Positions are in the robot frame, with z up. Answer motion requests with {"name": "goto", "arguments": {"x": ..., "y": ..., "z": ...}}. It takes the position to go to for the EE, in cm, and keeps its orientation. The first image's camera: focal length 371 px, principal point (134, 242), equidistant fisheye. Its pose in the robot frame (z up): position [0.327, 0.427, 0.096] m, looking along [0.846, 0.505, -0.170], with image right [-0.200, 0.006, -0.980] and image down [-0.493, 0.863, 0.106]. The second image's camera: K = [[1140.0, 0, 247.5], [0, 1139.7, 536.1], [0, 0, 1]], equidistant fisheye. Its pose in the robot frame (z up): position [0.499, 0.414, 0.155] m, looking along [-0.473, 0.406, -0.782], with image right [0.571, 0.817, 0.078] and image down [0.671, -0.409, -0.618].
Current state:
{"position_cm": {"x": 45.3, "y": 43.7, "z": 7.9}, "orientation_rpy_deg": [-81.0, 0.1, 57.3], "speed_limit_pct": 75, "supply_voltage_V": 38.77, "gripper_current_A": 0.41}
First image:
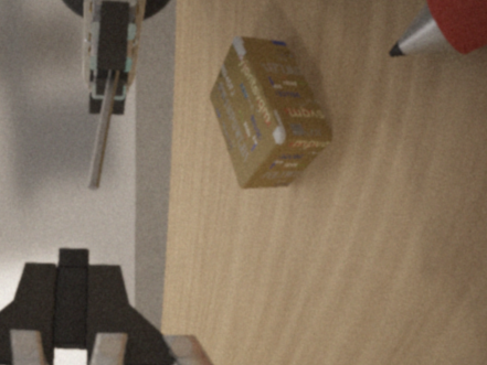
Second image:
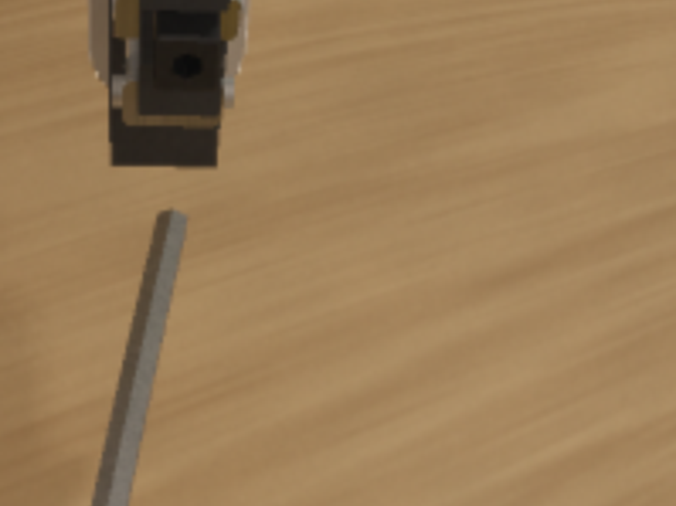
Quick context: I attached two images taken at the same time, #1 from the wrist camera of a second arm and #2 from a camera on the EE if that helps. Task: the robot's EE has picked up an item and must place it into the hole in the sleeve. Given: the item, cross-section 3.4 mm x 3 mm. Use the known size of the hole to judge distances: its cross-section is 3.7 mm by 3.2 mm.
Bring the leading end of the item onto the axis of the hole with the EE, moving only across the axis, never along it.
{"name": "goto", "arguments": {"x": 45.4, "y": 43.8, "z": 8.3}}
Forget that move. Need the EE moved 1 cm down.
{"name": "goto", "arguments": {"x": 45.3, "y": 43.7, "z": 6.9}}
